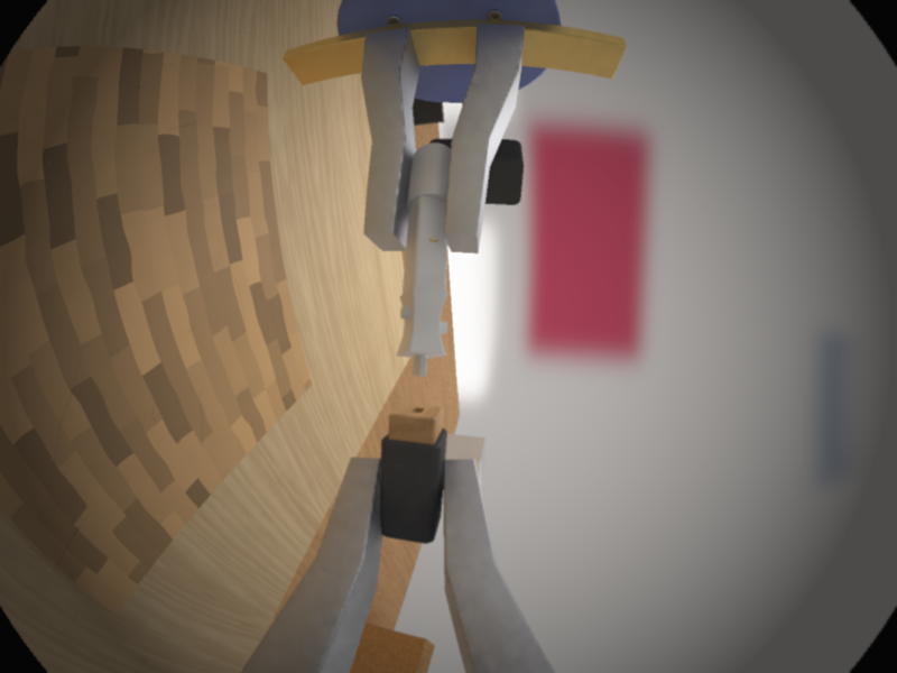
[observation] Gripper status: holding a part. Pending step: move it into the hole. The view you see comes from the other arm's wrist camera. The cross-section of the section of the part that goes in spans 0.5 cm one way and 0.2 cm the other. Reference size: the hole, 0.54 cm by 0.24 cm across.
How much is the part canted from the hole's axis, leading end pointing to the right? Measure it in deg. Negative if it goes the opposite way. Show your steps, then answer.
Leading end at (419, 376)
50 mm back along its center line: (430, 188)
If it were straight, that would be at (435, 172)
The difference has a component of 4.3 px to the left
At about 3.84 px/mm, that's 4.3 / 3.84 = 1.1 mm
Its tail end leans asin(1.1 / 50) = 1° that way, so its leading end points to the right
So: 1

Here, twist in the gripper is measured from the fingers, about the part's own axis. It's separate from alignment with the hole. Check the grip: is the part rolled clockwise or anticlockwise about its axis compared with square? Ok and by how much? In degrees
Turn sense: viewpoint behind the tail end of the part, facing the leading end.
30 degrees anticlockwise

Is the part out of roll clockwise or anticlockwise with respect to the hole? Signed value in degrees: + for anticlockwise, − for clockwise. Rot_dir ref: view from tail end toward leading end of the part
30

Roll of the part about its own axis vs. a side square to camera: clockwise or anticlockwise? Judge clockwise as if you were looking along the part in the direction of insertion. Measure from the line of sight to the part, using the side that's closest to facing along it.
Anticlockwise

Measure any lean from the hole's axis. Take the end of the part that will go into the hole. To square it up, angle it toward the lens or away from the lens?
Away from the lens

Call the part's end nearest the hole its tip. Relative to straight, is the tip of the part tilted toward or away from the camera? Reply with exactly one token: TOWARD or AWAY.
TOWARD

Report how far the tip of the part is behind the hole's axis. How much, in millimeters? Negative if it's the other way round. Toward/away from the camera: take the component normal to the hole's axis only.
-1.4
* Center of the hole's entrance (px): (418, 410)
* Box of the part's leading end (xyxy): [411, 375, 426, 376]
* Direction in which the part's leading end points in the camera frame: [-0.03, 0.98, -0.18]
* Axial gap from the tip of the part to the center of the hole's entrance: 8.2 mm
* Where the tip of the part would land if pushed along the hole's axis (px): (416, 411)
